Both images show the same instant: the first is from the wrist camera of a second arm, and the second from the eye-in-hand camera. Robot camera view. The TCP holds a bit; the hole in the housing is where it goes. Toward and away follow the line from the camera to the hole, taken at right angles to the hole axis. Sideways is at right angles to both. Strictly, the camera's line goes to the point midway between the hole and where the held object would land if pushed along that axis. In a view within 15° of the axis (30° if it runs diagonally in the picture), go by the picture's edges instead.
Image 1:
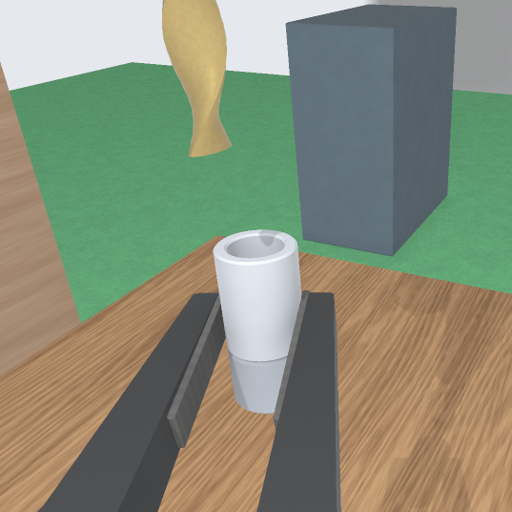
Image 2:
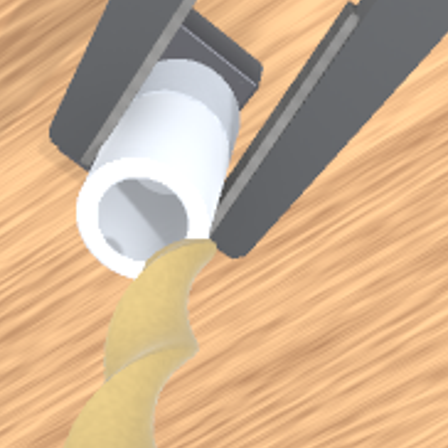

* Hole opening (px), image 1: (255, 245)
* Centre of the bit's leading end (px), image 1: (210, 150)
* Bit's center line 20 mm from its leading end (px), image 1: (191, 12)
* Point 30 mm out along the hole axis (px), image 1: (236, 78)
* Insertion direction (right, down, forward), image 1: [0.00, 0.88, 0.47]
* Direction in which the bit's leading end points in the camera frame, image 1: [0.00, 0.88, 0.47]
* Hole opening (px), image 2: (141, 222)
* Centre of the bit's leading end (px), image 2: (179, 260)
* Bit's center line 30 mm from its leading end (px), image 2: (131, 409)
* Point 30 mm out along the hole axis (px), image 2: (94, 347)
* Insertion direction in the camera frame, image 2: [0.02, -0.59, 0.81]
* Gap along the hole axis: 20 mm
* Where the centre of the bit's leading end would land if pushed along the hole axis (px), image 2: (204, 181)
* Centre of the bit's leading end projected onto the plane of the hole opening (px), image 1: (226, 265)
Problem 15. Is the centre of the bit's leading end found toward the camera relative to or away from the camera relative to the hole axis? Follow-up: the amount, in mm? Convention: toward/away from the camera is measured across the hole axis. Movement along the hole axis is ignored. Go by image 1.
Toward, 8 mm
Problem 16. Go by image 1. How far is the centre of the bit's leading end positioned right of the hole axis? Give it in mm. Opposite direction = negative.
-6
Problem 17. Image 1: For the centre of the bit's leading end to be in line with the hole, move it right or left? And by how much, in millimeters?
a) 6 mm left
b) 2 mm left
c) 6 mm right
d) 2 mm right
c
